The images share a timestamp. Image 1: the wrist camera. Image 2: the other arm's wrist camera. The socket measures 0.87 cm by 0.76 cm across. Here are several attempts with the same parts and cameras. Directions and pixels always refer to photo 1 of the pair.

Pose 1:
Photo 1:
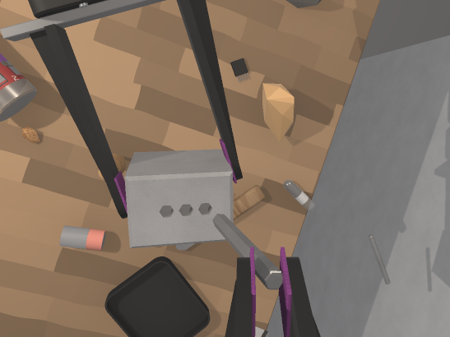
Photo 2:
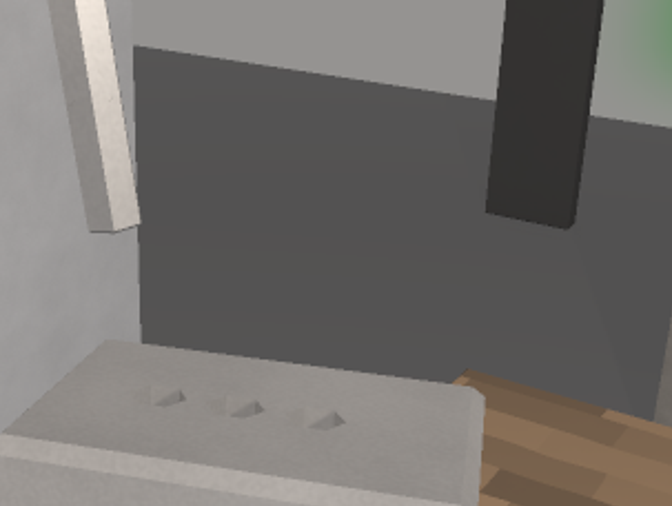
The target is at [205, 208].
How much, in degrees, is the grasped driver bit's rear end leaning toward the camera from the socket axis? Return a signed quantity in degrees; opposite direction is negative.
4.9

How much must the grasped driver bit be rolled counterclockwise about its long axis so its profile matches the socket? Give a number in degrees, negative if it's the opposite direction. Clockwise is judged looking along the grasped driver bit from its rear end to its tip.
11.8

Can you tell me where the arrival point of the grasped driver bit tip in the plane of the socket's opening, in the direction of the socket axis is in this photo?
[215, 203]

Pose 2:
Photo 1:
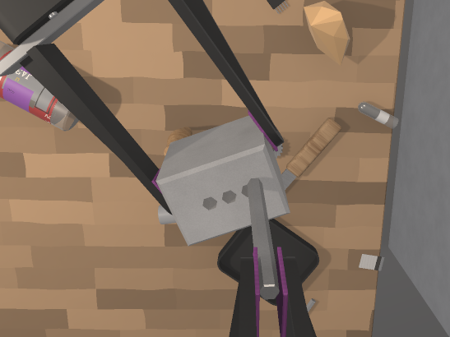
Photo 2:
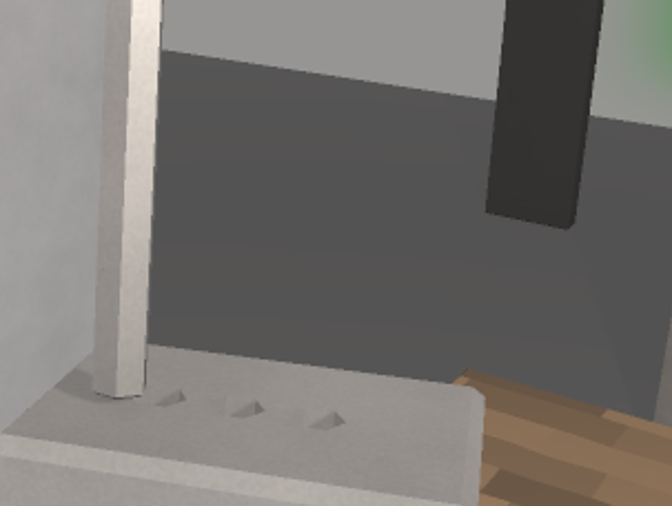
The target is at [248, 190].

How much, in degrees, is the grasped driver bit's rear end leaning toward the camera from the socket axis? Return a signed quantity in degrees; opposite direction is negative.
-2.8

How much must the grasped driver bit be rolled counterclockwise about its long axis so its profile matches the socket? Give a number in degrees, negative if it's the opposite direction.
17.9

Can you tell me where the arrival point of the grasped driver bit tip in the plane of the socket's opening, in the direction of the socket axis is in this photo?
[254, 182]

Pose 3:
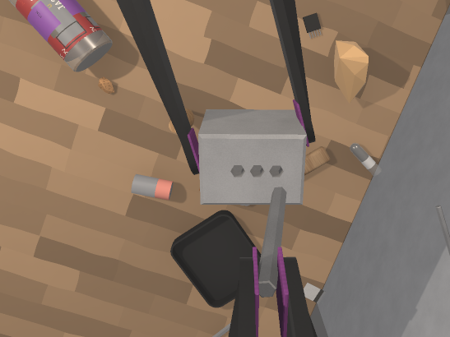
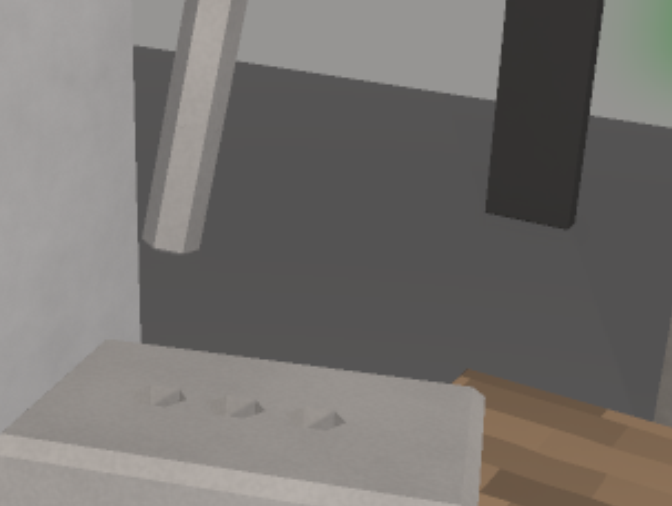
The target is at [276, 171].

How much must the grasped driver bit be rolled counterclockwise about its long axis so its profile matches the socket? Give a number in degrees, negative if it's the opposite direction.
-11.1

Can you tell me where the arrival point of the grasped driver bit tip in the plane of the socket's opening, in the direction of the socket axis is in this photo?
[276, 177]

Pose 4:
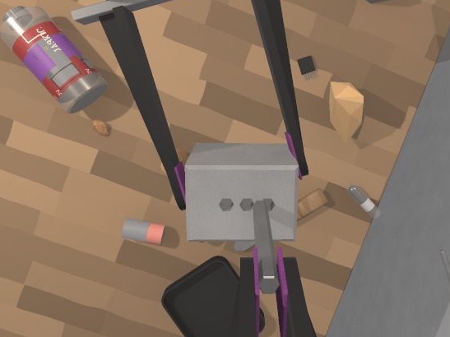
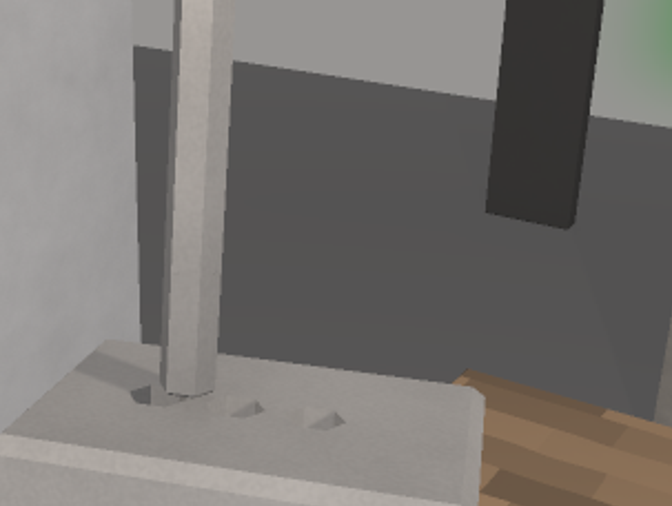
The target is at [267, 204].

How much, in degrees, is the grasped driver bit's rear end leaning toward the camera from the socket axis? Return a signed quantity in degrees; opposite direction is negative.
0.0

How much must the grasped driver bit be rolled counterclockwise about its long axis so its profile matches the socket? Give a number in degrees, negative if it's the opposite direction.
0.0

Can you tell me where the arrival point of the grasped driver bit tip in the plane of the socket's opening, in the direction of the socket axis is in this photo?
[259, 205]
